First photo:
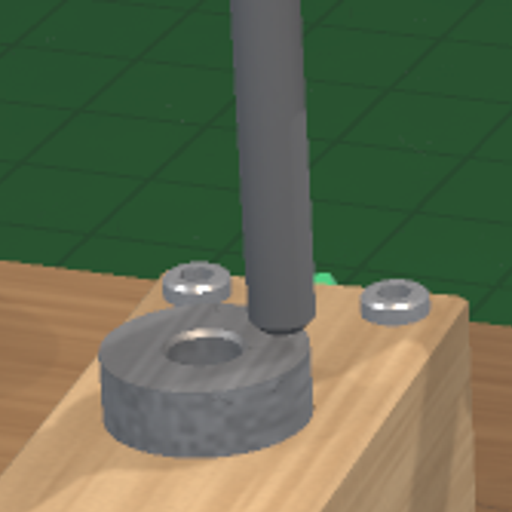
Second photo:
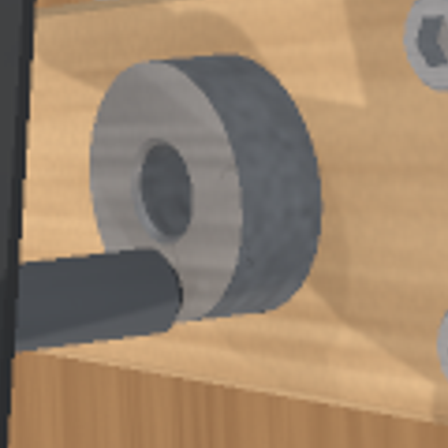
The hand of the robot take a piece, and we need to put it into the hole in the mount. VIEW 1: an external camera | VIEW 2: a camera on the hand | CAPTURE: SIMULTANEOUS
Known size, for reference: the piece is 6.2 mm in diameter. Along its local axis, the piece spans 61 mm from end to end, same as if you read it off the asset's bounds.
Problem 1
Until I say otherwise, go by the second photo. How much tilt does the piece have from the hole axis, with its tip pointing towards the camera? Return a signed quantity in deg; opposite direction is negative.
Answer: 0

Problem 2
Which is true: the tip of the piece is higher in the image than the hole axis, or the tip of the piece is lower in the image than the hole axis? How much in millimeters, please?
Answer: 7 mm lower

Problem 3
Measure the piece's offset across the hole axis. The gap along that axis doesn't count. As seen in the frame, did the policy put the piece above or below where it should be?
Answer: Below

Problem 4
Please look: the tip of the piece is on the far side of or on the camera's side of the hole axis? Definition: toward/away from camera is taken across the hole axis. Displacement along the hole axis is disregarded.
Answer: camera's side

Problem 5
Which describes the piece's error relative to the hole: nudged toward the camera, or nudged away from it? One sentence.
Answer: It's nudged toward the camera.
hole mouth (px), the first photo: (204, 347)
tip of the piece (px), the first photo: (282, 326)
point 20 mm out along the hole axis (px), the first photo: (191, 142)
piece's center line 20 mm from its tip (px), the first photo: (271, 120)
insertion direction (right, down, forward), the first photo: [0.05, 0.85, 0.52]
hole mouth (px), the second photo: (160, 191)
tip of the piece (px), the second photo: (166, 289)
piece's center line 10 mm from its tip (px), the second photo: (43, 304)
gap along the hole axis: 2 mm
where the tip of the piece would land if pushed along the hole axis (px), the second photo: (187, 286)
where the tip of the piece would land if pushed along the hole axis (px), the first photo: (283, 344)
